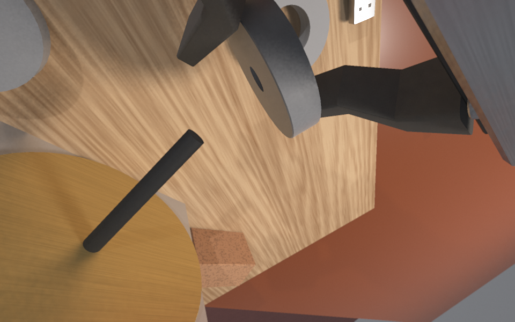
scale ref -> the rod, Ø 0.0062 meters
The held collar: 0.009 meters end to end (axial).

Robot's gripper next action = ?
Swing the held collar's tail end 15 degrees left and 6 degrees towards the camera, pivoting on its leading end. Move the held collar 1.3 mm left and 1.3 mm towards the camera. Then push it straight on.
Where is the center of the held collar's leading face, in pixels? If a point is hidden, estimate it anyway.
(256, 79)
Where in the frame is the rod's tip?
(196, 136)
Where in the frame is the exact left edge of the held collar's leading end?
(220, 11)
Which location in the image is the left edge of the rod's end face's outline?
(188, 129)
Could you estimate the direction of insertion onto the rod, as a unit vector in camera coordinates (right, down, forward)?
[-0.71, 0.68, 0.16]
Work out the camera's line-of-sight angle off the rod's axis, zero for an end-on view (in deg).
75 degrees
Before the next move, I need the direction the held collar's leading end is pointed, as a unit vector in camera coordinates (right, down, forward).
[-0.86, 0.51, 0.00]
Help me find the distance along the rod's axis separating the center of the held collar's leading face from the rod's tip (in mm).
24.8 mm
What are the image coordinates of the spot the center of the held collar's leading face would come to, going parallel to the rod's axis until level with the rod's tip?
(200, 138)
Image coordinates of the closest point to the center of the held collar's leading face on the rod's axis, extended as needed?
(253, 75)
